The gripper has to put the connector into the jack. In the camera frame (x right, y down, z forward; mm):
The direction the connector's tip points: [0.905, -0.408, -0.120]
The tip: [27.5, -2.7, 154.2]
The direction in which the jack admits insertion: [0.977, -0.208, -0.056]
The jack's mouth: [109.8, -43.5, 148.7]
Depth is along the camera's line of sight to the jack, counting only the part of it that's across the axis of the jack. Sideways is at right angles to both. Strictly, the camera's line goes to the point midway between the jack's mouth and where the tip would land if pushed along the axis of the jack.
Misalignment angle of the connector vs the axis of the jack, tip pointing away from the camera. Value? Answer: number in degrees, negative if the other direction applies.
-3

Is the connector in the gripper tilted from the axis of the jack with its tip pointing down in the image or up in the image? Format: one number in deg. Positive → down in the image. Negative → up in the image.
-12

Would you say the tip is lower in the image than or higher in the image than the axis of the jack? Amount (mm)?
Lower, 23 mm
